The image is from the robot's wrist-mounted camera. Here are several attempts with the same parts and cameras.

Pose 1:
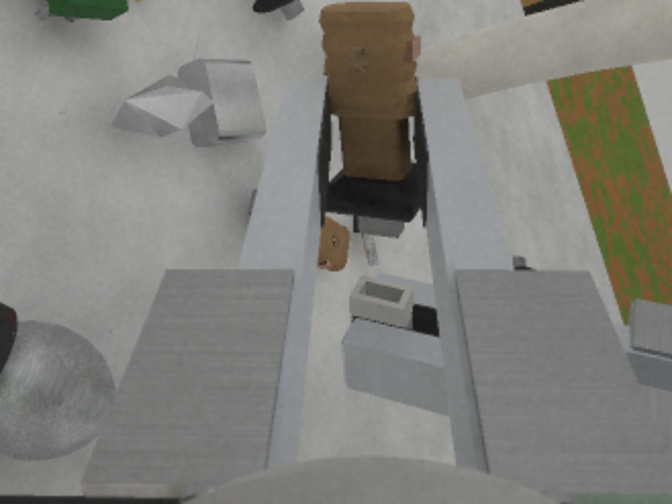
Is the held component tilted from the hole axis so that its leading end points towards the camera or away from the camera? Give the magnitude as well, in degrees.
towards, 7°

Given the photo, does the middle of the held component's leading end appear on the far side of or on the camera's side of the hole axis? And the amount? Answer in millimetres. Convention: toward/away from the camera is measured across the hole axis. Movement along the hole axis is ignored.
camera's side, 6.7 mm

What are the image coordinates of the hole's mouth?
(381, 291)

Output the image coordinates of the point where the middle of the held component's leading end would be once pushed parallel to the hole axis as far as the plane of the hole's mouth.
(382, 306)

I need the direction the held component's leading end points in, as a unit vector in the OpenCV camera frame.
[0.09, 0.93, 0.37]

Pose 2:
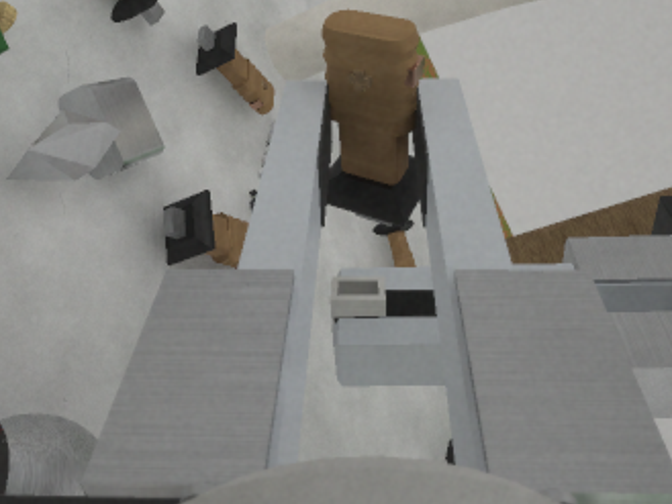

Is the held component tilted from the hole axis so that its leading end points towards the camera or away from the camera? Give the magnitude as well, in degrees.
away, 6°

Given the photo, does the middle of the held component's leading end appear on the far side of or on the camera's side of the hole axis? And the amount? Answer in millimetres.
camera's side, 0.3 mm

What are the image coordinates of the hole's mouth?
(358, 287)

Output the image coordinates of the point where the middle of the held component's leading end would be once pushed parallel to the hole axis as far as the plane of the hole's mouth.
(378, 288)

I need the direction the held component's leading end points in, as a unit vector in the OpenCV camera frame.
[0.07, 0.79, 0.61]

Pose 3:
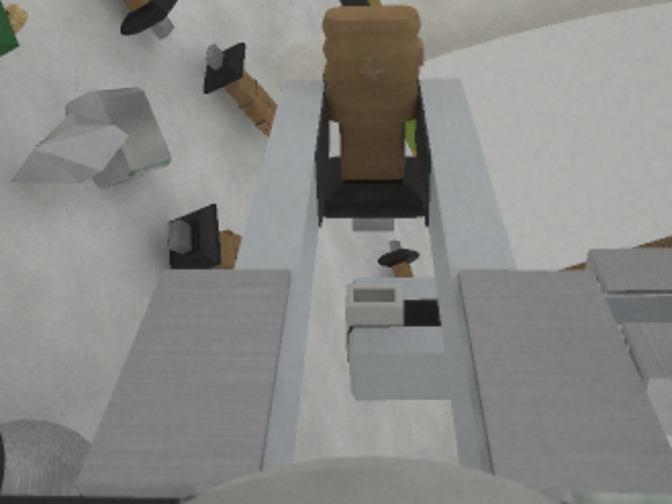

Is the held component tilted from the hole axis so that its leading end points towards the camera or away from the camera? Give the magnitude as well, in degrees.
0°

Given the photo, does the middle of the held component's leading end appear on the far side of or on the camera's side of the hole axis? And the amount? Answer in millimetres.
0.0 mm

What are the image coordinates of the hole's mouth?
(374, 295)

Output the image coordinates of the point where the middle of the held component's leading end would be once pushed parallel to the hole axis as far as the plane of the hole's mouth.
(374, 295)

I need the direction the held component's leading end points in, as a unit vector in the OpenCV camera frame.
[0.04, 0.88, 0.47]

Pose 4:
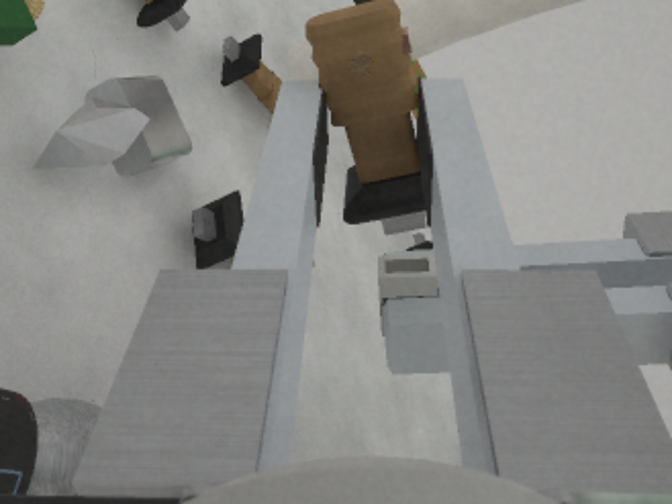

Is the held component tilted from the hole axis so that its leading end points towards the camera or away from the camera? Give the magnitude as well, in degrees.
towards, 3°

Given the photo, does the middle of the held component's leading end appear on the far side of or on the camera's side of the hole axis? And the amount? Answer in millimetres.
camera's side, 2.8 mm

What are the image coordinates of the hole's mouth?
(406, 265)

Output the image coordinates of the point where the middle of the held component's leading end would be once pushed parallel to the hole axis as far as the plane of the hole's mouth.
(407, 271)

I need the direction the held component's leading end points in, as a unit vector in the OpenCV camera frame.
[0.26, 0.89, 0.39]

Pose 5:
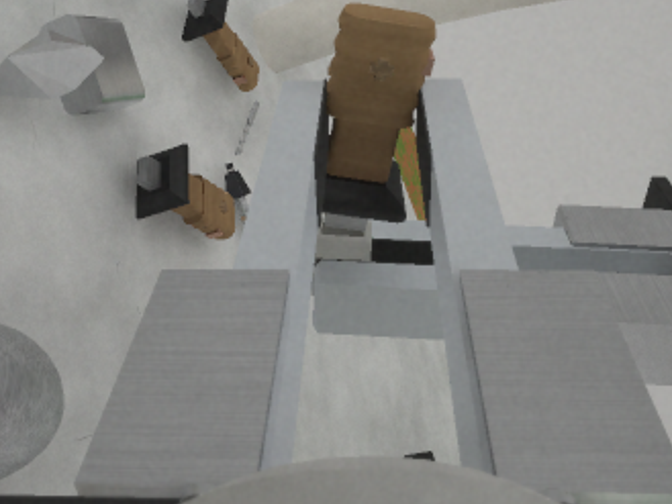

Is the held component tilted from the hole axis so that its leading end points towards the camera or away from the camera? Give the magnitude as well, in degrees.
0°

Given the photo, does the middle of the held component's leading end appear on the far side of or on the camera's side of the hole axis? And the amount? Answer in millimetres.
camera's side, 7.4 mm

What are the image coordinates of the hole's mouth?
(343, 229)

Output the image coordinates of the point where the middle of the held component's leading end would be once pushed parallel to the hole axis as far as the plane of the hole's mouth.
(343, 244)

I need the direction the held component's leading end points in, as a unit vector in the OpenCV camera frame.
[-0.16, 0.86, 0.49]

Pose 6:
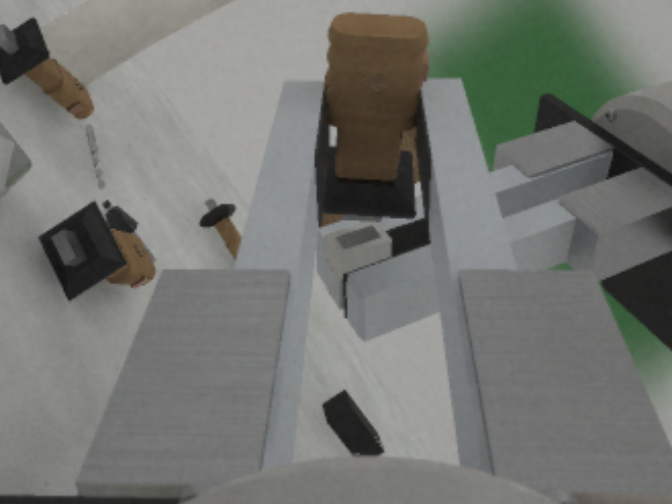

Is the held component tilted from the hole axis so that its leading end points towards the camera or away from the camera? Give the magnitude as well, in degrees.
away, 5°

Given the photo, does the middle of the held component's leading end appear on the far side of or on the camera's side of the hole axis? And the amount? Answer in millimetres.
camera's side, 1.3 mm

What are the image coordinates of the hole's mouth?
(358, 237)

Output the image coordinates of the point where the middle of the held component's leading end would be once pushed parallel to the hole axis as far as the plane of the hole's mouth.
(360, 240)

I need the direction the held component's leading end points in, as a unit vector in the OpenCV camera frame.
[-0.04, 0.78, 0.62]

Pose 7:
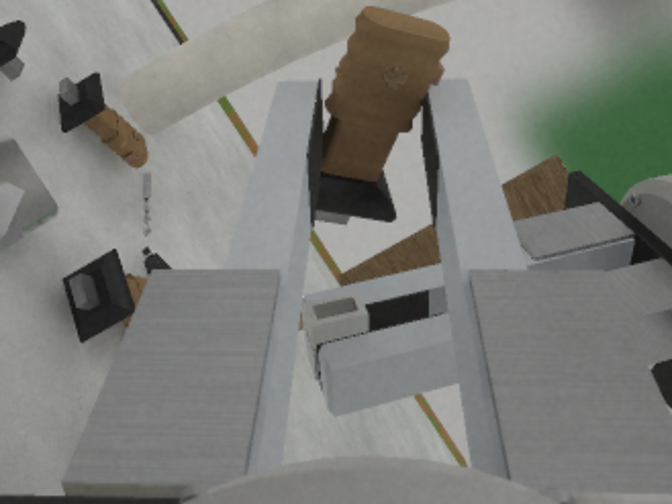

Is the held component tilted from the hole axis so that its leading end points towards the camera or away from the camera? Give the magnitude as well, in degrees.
away, 5°

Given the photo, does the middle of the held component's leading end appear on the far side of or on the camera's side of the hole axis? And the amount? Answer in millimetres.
far side, 6.1 mm

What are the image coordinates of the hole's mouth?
(335, 308)

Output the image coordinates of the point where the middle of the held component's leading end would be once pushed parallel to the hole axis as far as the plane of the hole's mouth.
(329, 294)

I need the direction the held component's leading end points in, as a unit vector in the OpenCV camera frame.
[-0.31, 0.80, 0.52]
